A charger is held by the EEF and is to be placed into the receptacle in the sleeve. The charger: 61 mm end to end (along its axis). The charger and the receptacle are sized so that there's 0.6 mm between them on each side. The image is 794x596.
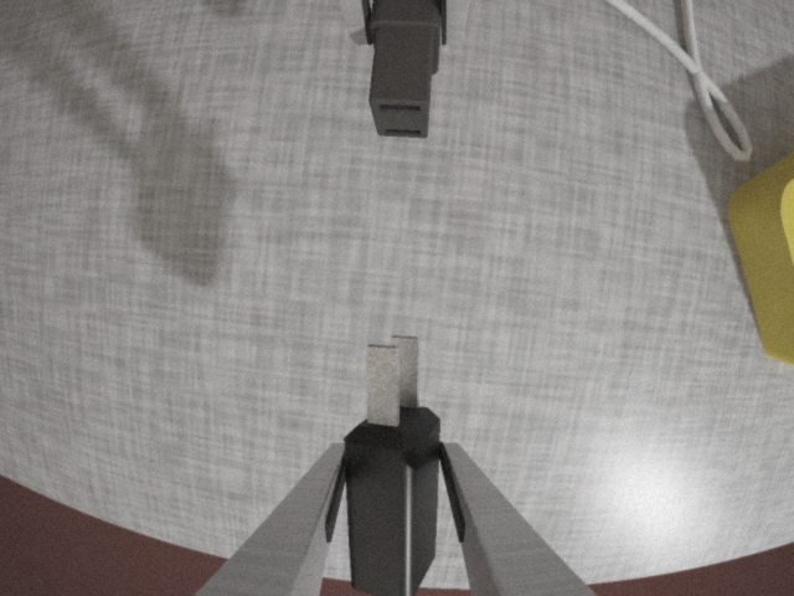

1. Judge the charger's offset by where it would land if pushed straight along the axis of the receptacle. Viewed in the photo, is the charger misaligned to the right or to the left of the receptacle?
Right
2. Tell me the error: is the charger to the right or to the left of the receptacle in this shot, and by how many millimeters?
To the right, 2.2 millimeters
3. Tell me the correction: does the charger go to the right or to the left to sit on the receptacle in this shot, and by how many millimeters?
To the left, 2.2 millimeters
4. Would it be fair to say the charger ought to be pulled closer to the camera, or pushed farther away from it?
pulled
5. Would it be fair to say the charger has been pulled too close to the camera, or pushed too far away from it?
pushed
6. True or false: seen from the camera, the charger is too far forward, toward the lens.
False
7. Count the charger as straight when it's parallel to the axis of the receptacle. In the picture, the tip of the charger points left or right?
left
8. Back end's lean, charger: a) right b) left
a
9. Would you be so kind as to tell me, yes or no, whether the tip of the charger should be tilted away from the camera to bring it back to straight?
Yes
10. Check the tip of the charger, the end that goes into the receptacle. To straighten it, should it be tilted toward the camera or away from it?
Away from it
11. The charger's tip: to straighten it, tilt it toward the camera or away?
Away, by 3°.
